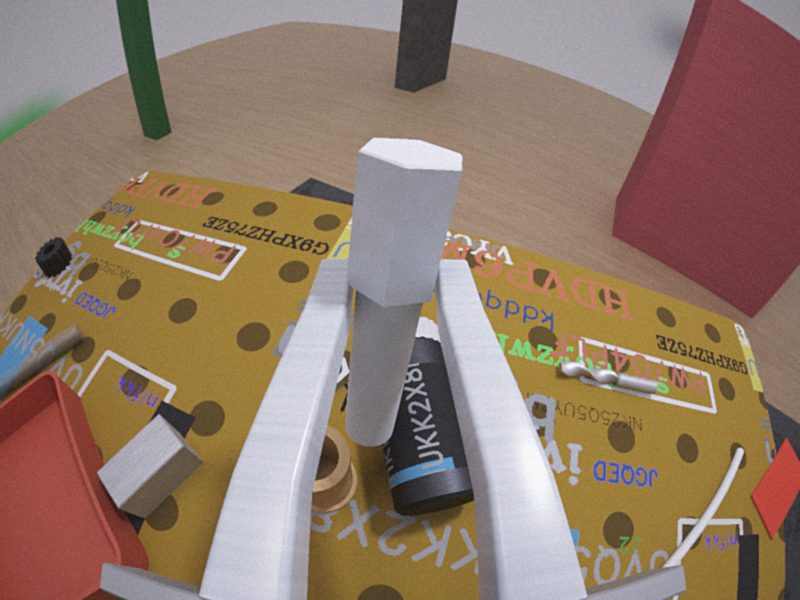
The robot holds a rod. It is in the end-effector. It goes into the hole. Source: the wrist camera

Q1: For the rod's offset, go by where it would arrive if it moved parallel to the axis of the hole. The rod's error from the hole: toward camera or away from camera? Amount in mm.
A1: Away from camera, 8.1 mm.

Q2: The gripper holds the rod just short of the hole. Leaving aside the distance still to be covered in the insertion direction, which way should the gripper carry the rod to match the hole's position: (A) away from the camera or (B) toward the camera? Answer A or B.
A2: B

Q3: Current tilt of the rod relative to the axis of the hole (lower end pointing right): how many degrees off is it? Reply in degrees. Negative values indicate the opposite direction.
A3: -6

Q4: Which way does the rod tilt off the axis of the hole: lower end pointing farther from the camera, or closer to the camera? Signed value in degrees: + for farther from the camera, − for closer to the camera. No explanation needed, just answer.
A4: -11

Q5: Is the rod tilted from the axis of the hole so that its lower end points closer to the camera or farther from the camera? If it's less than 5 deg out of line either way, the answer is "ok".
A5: closer

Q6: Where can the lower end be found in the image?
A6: [369, 426]

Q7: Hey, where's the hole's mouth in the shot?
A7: [313, 456]

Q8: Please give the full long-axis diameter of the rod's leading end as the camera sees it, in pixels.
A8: 48

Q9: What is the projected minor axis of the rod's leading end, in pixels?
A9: 39

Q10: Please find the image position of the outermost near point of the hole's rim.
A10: [316, 480]

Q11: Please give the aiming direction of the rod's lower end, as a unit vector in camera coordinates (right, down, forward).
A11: [-0.14, 0.79, 0.60]

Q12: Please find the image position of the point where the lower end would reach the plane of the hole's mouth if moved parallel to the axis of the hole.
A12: [369, 428]

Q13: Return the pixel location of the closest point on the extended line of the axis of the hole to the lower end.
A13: [312, 454]

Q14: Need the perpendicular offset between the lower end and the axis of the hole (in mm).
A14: 24.1
